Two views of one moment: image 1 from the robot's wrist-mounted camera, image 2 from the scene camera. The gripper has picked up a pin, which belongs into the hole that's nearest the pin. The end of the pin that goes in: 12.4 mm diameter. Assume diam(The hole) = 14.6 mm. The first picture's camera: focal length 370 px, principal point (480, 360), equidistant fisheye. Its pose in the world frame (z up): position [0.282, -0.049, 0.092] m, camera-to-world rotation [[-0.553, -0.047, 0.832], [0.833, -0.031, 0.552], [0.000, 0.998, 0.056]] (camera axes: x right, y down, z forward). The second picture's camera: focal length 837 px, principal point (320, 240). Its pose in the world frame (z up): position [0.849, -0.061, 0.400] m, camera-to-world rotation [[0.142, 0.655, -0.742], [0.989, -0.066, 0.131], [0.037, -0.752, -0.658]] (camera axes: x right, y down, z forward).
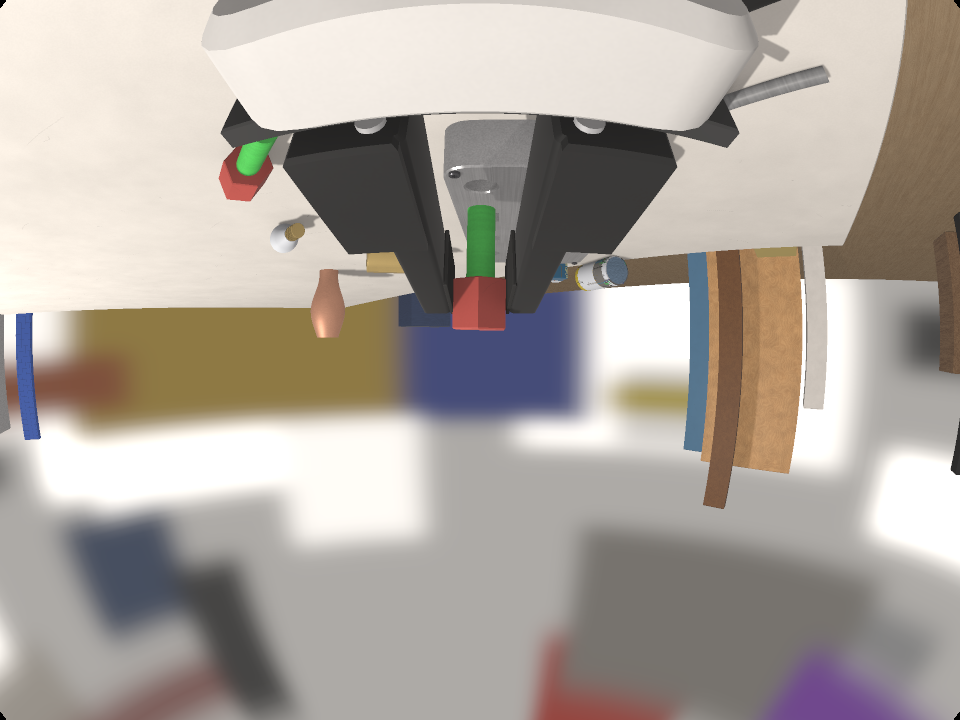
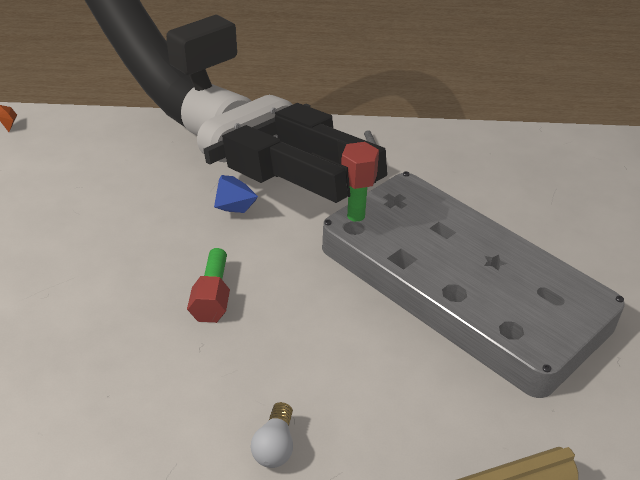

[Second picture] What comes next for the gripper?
It's lined up and straight, so slide it straight in.
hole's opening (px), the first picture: (481, 186)
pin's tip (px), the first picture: (481, 209)
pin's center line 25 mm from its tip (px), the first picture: (480, 263)
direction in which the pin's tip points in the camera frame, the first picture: [0.01, -1.00, -0.05]
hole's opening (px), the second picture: (354, 227)
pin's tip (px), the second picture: (356, 215)
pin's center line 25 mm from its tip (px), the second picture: (358, 187)
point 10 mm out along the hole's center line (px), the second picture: (355, 216)
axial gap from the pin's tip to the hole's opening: 10.9 mm
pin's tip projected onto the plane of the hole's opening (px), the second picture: (355, 227)
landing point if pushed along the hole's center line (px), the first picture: (481, 187)
